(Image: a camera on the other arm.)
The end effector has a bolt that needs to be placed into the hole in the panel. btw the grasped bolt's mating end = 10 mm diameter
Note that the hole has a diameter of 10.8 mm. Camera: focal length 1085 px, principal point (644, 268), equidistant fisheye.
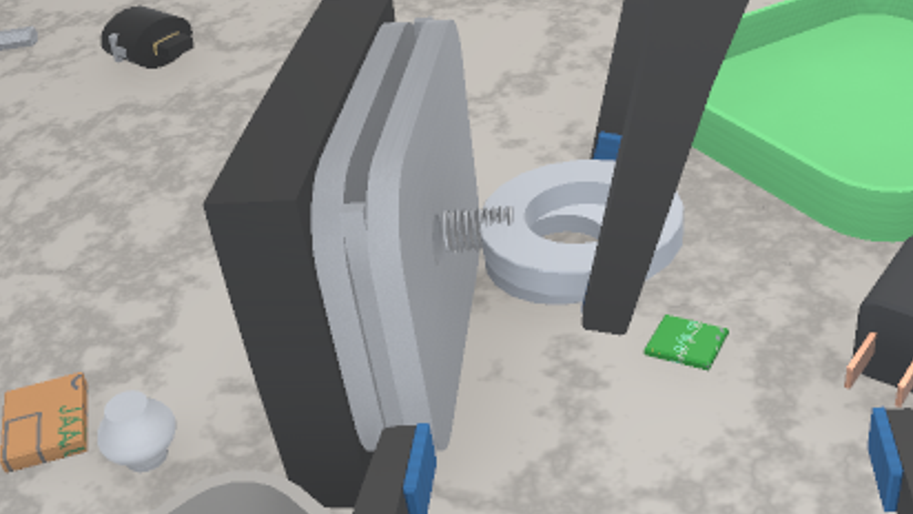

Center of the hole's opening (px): (437, 240)
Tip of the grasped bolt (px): (446, 232)
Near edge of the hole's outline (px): (433, 241)
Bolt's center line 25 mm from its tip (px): (559, 224)
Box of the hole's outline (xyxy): [433, 216, 442, 265]
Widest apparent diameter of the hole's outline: 50 px
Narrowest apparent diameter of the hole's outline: 9 px
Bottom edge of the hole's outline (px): (438, 265)
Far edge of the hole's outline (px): (441, 240)
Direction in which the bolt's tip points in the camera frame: [-1.00, 0.07, -0.03]
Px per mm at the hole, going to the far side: 0.8
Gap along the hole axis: 1.5 mm
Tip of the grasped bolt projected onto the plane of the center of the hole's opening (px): (439, 232)
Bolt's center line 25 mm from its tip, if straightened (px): (559, 228)
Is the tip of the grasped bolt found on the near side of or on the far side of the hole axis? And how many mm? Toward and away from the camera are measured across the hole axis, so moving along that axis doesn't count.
Can't tell exactly from this view: probably between 4.0 mm to the near side and 8.0 mm to the far side. A closer look or another angle would help.
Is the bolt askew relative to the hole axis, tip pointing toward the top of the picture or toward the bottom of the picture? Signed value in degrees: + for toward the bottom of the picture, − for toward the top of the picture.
2
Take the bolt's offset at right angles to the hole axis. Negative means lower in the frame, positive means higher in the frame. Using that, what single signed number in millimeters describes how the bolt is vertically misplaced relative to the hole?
+1.8 mm
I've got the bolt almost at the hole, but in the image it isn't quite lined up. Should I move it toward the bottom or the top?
bottom
